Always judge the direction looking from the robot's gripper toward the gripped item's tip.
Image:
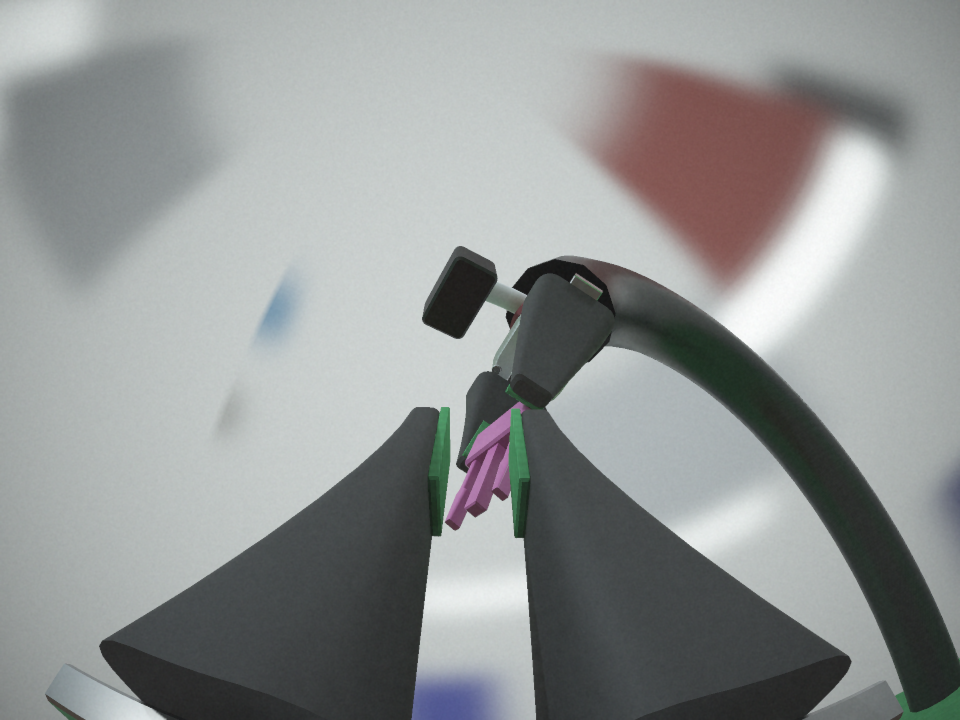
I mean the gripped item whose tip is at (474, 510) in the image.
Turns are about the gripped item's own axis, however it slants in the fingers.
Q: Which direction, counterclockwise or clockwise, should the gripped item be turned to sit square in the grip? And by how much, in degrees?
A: 14° clockwise
